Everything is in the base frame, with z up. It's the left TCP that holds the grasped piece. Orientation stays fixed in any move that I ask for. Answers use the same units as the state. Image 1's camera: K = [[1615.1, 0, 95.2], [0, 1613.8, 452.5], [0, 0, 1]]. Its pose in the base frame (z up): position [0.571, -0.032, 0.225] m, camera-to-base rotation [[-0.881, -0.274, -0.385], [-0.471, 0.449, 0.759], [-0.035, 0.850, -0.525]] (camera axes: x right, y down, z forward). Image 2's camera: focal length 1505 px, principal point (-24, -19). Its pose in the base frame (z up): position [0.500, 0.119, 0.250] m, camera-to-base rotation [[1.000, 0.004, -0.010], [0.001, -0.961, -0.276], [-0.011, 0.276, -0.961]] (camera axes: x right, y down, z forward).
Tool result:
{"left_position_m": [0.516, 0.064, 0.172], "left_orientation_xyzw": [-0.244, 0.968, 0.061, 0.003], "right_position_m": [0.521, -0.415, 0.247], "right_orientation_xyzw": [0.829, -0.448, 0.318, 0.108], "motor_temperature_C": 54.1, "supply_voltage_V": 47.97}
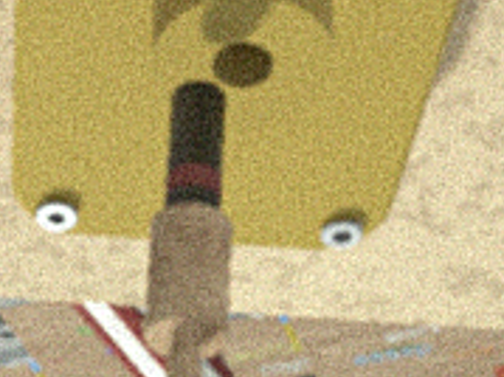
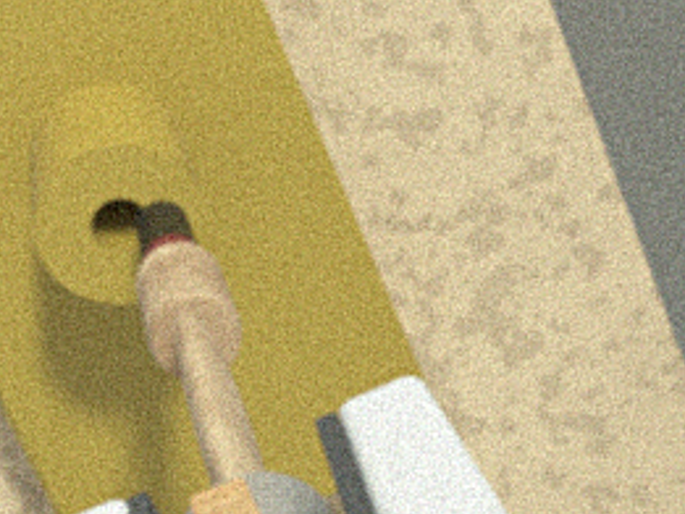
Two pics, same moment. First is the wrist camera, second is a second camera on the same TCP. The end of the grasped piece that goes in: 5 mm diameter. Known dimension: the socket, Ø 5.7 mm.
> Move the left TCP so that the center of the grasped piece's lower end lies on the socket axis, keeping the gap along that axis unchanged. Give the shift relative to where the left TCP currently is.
[-0.003, -0.002, 0.000]
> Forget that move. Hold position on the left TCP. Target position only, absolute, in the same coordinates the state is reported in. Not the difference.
[0.516, 0.064, 0.172]
